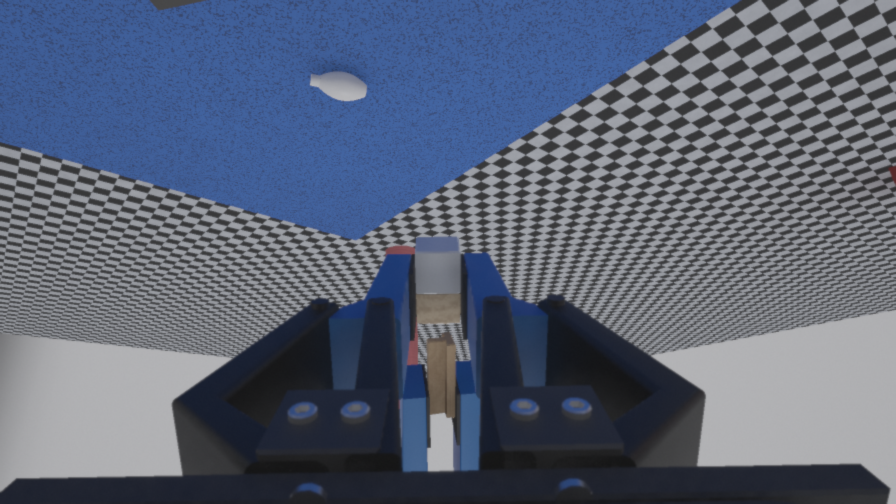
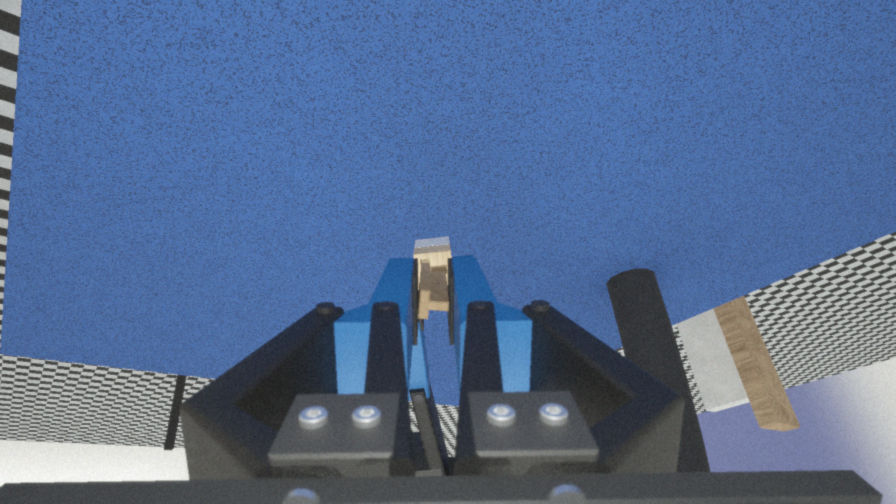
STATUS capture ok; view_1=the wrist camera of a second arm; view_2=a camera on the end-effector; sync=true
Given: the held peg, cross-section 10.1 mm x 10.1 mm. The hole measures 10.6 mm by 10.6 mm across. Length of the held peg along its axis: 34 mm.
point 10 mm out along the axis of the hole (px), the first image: (438, 336)
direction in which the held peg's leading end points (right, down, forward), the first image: [0.00, -0.93, -0.36]

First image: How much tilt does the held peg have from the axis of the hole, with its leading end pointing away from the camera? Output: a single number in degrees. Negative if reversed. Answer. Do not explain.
1

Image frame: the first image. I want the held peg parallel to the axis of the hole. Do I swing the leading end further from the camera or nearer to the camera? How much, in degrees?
1° nearer

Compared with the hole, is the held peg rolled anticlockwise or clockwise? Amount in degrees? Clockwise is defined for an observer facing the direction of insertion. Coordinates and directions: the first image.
12° clockwise

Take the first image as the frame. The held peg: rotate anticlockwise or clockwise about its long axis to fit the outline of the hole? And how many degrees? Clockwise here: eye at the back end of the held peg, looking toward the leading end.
12° anticlockwise

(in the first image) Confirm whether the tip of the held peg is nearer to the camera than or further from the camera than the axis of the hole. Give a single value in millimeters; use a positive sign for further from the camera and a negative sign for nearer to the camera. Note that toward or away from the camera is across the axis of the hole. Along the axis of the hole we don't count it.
2

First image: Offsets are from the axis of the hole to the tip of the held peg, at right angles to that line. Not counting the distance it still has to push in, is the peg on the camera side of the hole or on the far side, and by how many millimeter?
On the far side, 2 mm.
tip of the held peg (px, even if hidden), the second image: (432, 275)
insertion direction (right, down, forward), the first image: [-0.01, -0.93, -0.37]
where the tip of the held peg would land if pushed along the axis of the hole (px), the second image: (432, 267)
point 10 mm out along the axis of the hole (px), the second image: (434, 277)
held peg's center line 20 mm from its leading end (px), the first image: (440, 382)
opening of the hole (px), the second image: (434, 270)
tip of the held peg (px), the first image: (440, 338)
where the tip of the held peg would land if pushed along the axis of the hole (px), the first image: (439, 311)
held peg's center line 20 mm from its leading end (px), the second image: (433, 291)
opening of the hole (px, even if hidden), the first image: (438, 313)
